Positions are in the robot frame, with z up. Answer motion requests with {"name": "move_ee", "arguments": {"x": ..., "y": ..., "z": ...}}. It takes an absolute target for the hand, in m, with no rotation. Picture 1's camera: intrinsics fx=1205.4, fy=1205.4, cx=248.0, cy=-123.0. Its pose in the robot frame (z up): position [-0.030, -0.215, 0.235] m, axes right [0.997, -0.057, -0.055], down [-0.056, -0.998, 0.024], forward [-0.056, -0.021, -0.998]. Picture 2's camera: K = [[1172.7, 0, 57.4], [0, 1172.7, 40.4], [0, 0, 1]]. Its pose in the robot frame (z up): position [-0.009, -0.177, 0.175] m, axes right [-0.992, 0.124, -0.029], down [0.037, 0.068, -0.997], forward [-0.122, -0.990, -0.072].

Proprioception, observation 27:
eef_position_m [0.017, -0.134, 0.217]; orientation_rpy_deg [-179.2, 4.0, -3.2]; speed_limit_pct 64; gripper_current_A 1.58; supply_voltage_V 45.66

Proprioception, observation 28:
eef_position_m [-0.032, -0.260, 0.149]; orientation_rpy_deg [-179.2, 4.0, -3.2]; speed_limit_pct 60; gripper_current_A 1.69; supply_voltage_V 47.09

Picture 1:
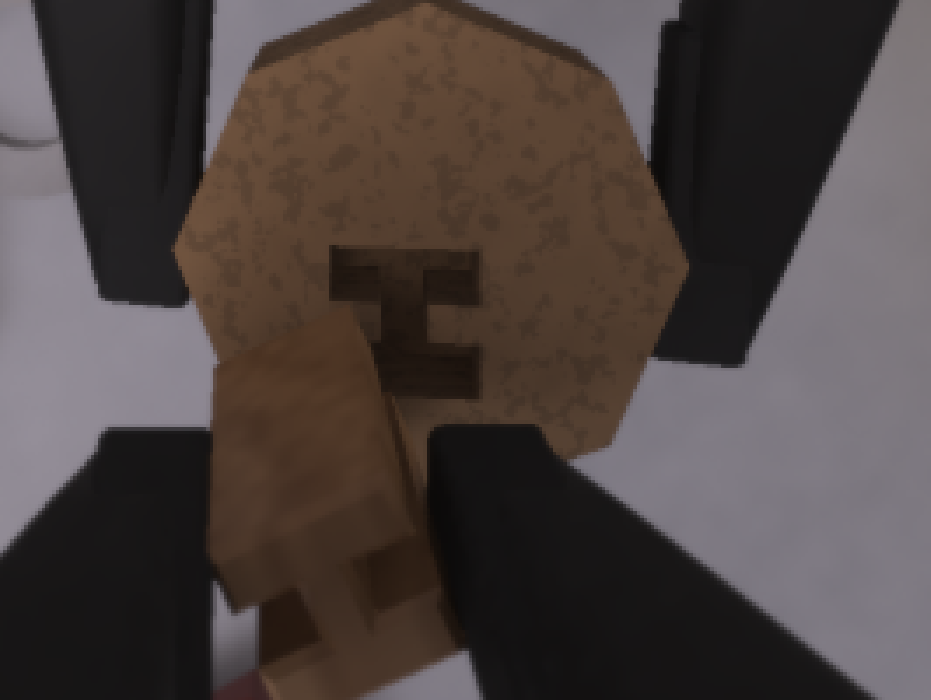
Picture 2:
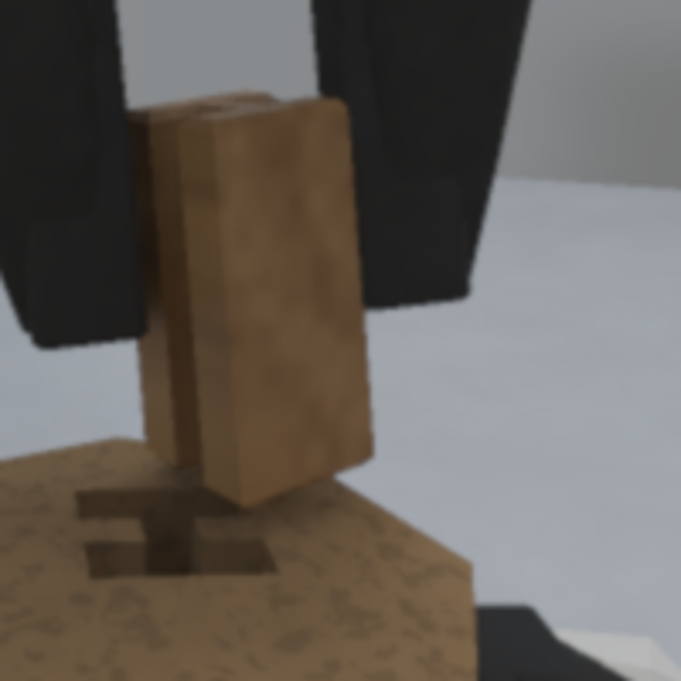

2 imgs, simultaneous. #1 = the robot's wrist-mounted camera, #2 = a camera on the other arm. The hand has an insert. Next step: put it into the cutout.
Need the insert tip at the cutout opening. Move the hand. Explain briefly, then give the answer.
Now at [-0.032, -0.260, 0.149]
Move by [0.008, 0.005, -0.002]
x: -0.032 + 0.008 = -0.024
y: -0.260 + 0.005 = -0.255
z: 0.149 - 0.002 = 0.147
So: {"name": "move_ee", "arguments": {"x": -0.024, "y": -0.255, "z": 0.147}}

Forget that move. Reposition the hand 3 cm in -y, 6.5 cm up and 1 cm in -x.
{"name": "move_ee", "arguments": {"x": -0.042, "y": -0.290, "z": 0.214}}
